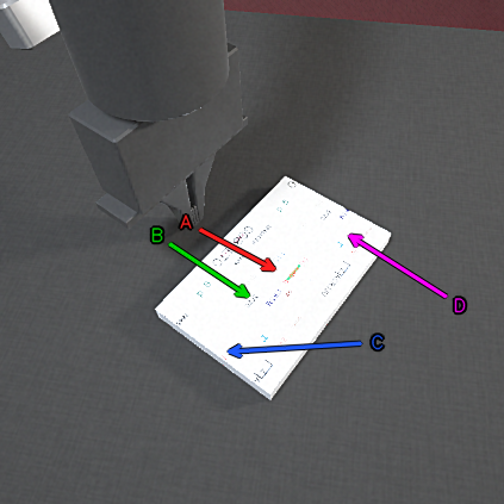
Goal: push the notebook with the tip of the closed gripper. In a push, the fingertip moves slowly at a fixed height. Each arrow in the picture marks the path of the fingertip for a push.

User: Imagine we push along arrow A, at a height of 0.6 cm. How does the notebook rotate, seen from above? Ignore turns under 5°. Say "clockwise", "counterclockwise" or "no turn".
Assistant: no turn
